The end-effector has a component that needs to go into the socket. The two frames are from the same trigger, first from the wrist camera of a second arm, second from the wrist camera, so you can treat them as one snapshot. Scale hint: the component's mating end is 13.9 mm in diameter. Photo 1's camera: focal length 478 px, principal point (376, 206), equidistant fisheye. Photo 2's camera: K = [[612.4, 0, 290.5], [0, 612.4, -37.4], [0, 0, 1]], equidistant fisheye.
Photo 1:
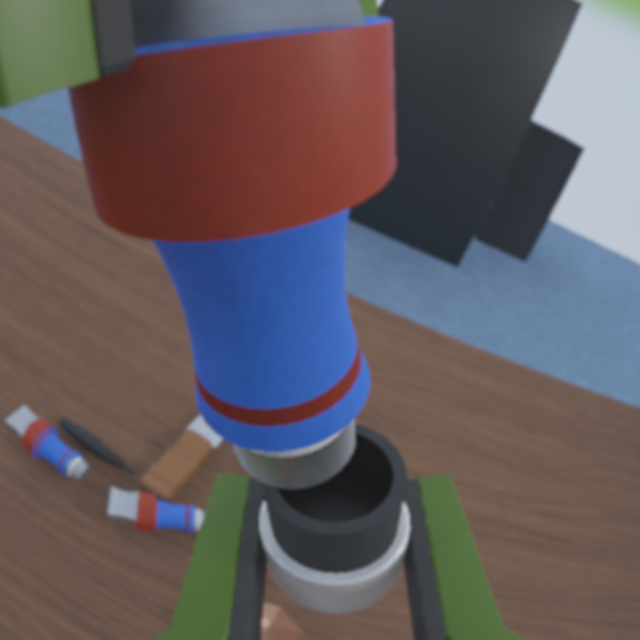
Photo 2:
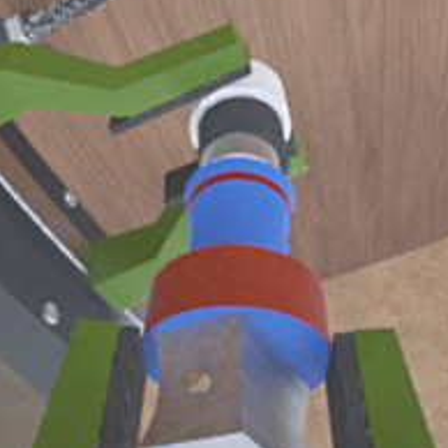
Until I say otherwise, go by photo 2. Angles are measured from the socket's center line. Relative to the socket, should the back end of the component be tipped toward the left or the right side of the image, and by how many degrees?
Toward the right side, 4 degrees
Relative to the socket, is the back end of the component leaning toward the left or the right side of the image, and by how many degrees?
Toward the left side, 4 degrees
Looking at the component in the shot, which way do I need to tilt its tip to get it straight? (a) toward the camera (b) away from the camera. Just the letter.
a
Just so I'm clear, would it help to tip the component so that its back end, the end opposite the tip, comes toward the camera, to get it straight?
No
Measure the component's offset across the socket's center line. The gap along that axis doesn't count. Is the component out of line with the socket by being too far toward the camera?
Yes
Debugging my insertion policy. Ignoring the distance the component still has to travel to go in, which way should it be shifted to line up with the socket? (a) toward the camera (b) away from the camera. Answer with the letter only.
b
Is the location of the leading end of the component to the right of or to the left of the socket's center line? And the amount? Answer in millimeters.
0.5 mm left
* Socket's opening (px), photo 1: (333, 472)
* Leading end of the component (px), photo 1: (295, 441)
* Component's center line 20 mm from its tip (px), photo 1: (265, 305)
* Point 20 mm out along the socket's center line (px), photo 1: (333, 347)
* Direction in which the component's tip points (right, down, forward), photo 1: [0.03, 0.90, 0.42]
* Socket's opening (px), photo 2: (243, 166)
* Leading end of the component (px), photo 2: (240, 163)
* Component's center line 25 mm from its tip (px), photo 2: (237, 263)
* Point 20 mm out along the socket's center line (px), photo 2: (251, 243)
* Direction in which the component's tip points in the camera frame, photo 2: [-0.05, -0.30, 0.95]
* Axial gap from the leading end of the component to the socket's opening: 4.5 mm
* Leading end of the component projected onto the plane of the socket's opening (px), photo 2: (239, 148)
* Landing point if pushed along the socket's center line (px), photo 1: (297, 464)
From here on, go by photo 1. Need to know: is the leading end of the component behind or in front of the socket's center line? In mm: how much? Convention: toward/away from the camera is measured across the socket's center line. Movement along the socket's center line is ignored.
1.5 mm behind
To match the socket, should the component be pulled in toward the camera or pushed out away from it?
Pulled in
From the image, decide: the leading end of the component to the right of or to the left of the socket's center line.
Left
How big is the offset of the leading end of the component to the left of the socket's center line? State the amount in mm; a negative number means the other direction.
4.3
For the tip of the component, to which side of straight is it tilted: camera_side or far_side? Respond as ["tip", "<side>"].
["tip", "far_side"]
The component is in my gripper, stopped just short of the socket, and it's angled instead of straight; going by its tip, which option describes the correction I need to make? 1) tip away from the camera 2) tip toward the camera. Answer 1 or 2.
2
